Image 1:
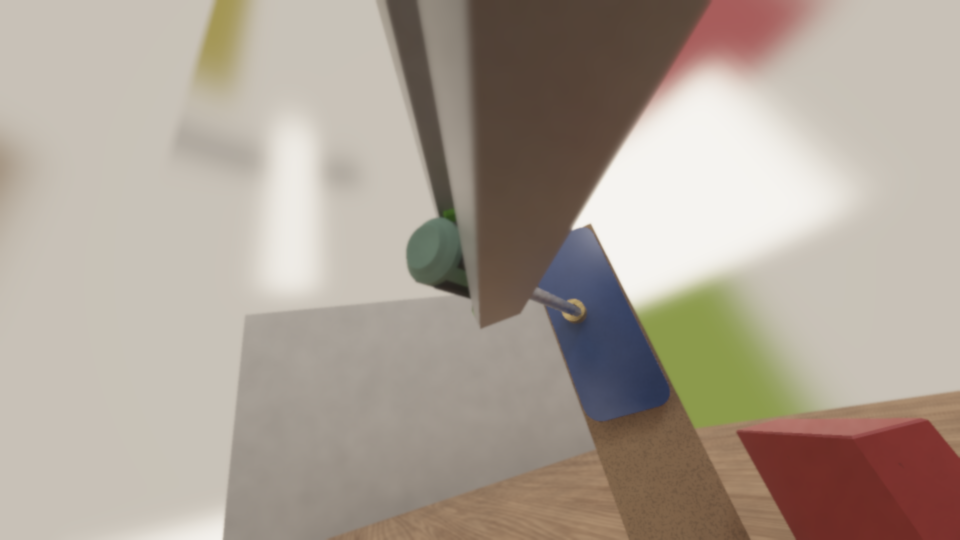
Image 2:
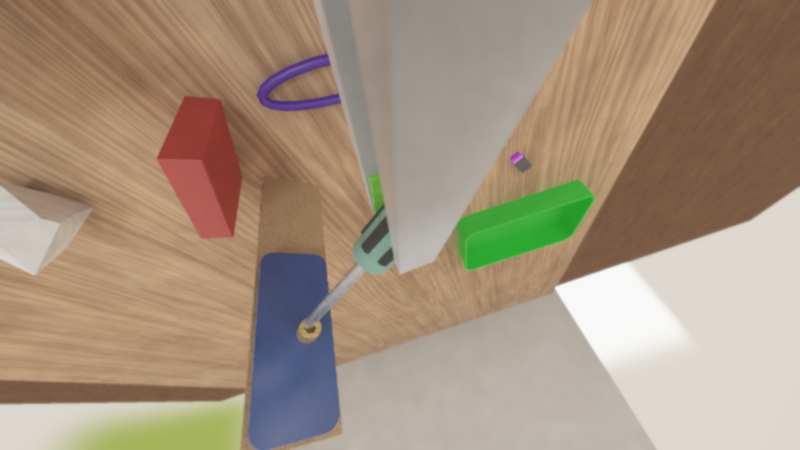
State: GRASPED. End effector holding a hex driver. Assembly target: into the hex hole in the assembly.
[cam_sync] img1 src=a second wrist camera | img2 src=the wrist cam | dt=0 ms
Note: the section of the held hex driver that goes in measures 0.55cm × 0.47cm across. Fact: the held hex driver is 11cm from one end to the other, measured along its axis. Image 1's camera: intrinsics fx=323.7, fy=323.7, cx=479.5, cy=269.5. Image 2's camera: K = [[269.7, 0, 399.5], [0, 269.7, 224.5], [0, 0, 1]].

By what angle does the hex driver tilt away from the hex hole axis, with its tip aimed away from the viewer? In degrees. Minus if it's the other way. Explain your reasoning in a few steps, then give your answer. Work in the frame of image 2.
Tip at x=307, y=324
50 mm back along its center line: x=352, y=276
If it were straight, that would be at x=334, y=277
The difference has a component of 10.3 px away from the viewer
At about 2.04 px/mm, that's 10.3 / 2.04 = 5.0 mm
Its tail end leans asin(5.0 / 50) = 6° that way, so its tip points toward the viewer
Answer: -6
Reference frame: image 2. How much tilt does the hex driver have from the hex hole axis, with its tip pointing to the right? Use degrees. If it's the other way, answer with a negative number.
-7
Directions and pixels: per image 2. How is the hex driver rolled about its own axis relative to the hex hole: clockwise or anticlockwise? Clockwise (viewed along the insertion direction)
Anticlockwise
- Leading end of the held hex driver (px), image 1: x=576, y=311
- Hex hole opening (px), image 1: x=573, y=309
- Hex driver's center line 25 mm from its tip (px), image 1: x=558, y=303
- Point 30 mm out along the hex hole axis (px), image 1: x=558, y=294
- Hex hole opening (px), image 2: x=310, y=327
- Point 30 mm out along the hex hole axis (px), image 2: x=325, y=303
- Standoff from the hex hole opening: 0.5 mm
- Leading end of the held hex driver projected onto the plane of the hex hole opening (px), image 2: x=307, y=324
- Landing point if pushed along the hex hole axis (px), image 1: x=577, y=311
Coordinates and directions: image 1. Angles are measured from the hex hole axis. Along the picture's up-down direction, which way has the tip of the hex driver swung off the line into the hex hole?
Upward
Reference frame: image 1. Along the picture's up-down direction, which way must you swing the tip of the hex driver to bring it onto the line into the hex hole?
Downward
